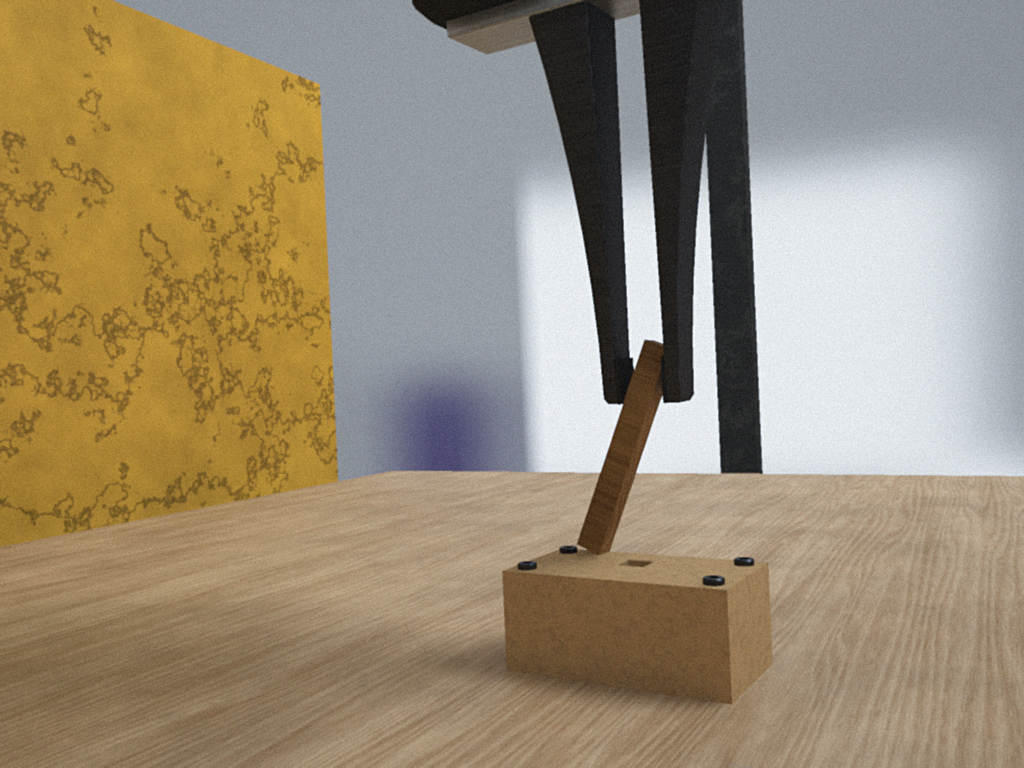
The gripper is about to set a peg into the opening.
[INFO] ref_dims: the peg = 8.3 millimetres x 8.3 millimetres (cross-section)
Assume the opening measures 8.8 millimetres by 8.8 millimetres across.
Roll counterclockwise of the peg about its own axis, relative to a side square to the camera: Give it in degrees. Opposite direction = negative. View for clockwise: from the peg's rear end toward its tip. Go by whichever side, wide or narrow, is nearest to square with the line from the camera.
-22
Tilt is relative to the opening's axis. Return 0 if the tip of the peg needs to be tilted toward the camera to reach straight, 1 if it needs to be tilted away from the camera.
0
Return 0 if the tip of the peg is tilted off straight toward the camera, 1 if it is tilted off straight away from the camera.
1
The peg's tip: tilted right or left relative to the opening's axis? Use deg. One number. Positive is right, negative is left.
-20
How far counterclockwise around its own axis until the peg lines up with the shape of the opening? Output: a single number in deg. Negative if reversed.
0
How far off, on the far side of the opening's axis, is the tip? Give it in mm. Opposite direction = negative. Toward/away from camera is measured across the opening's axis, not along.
17
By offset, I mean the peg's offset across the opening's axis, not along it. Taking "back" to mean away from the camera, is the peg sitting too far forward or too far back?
too far back
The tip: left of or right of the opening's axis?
left
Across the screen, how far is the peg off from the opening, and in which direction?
13 mm to the left
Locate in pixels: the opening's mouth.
x=635, y=562
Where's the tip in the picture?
x=593, y=547
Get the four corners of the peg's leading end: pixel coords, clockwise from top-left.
x=576, y=544, x=588, y=540, x=609, y=551, x=598, y=555
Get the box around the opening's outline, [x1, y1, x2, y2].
[616, 559, 654, 566]
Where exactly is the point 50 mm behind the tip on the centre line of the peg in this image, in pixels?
x=641, y=401
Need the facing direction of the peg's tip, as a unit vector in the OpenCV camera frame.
[-0.29, 0.94, 0.18]
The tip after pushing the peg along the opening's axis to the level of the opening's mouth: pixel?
x=593, y=553
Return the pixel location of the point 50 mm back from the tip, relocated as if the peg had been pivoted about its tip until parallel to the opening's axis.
x=586, y=392
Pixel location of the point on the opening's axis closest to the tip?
x=635, y=557
